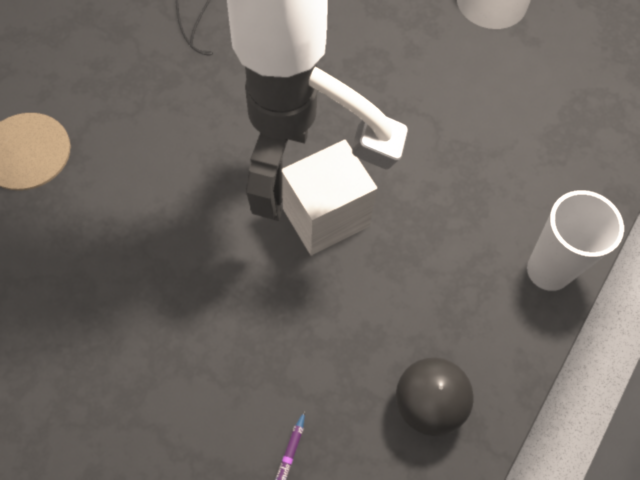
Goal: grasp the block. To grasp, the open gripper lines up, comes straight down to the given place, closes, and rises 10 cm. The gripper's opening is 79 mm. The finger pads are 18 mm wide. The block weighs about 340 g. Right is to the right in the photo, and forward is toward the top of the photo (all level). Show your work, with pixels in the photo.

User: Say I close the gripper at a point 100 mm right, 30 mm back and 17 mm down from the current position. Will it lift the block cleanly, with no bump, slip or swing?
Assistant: Open fingertips: (376, 247) and (395, 178)
Their height above the table: 61 mm
Way in: clear.
Between the pads: nothing. They close 5 mm to the side of it.
Answer: No.
